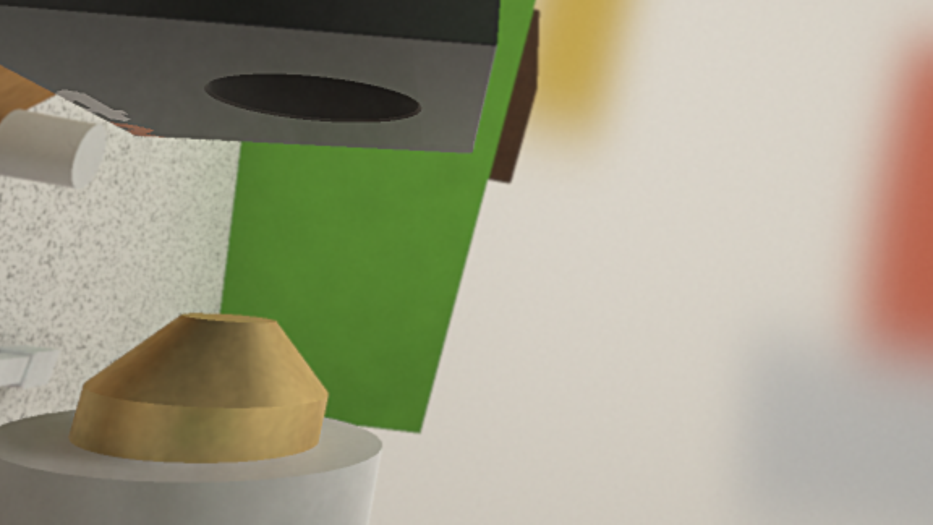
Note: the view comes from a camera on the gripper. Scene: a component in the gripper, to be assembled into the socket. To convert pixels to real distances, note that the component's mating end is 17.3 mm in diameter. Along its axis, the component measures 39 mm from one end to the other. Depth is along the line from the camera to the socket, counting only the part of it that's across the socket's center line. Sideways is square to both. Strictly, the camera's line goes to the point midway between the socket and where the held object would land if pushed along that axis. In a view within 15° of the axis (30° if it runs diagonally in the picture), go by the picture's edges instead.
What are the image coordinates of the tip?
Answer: (229, 317)
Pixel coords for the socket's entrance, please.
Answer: (317, 101)
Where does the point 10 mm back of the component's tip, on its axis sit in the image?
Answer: (197, 453)
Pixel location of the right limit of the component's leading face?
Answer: (276, 321)
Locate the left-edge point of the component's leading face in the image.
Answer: (181, 314)
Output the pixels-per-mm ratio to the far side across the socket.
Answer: 2.3
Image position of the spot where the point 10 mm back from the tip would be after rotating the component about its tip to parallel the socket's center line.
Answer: (208, 454)
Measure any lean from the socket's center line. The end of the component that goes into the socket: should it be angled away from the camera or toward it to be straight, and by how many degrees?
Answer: Away from the camera, 3°
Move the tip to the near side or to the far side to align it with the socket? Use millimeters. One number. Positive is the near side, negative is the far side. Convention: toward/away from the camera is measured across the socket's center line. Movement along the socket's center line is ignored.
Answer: -4.3
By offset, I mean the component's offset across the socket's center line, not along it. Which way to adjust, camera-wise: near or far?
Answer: Far.
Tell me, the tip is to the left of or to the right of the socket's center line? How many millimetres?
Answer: left, 4.5 mm
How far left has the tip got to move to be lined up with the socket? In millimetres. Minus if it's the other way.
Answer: -4.5
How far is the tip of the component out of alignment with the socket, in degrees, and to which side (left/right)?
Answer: 5 degrees, right
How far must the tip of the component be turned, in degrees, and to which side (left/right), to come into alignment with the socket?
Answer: 5 degrees, left
